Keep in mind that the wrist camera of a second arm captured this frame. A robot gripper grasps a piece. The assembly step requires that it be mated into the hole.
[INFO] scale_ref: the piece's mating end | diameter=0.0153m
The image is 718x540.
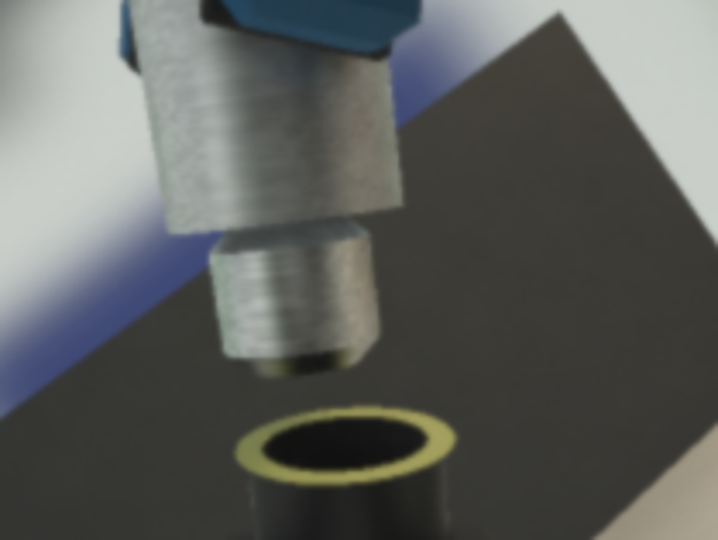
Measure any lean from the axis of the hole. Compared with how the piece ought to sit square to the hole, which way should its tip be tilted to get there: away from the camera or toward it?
Away from the camera

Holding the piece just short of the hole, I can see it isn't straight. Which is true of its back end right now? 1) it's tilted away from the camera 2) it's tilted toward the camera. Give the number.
1

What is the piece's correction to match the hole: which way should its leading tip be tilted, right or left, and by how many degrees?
Left, 3 degrees

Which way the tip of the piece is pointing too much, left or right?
It points too much to the right.

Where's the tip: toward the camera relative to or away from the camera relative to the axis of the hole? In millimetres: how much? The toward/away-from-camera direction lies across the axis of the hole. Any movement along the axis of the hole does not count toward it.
away, 8.3 mm

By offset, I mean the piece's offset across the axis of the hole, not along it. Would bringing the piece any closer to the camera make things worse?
No
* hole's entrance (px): (345, 442)
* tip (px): (305, 365)
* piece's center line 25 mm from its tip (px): (269, 94)
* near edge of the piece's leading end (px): (305, 375)
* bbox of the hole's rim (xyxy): [262, 416, 428, 473]
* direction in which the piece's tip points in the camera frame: [0.11, 0.95, 0.29]
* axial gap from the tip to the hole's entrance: 5.4 mm
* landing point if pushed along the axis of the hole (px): (310, 417)
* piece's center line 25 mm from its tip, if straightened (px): (282, 92)
